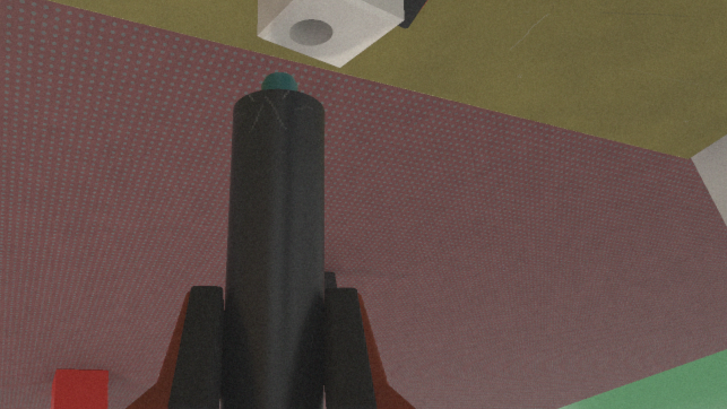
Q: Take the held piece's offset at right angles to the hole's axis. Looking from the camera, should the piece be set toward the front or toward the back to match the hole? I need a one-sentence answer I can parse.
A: It should be set toward the front.
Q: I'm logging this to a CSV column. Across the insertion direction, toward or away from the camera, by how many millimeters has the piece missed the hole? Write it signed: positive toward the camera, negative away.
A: -8.4
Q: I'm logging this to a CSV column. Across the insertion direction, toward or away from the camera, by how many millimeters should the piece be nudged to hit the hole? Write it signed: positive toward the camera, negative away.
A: 8.4
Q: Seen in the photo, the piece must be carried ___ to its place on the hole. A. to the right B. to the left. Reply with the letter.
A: A
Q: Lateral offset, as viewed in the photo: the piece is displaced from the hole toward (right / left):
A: Left
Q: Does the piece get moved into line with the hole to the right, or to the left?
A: right
